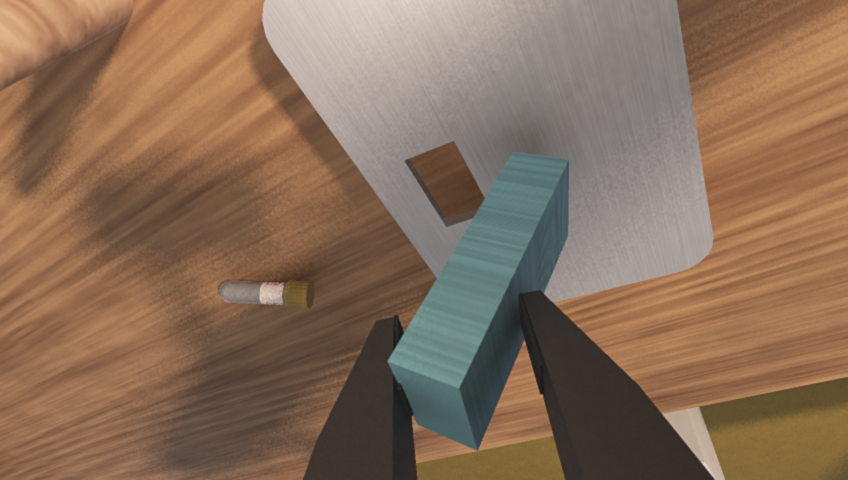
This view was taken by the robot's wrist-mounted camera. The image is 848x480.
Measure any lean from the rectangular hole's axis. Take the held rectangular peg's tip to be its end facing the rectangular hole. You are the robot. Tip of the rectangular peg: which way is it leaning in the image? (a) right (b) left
a
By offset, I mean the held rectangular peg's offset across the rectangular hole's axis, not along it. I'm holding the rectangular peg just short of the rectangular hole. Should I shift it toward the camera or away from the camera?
I should shift it away from the camera.
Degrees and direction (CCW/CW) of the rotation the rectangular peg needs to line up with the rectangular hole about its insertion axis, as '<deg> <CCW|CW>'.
16 CCW
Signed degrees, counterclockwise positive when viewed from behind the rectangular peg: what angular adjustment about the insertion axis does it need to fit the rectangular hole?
+16
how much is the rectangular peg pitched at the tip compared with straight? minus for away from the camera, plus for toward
+3°
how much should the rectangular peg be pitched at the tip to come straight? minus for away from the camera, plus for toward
-3°
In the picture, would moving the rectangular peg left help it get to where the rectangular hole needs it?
Yes
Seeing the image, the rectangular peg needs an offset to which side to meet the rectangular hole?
The left
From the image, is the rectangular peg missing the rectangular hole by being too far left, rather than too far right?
No
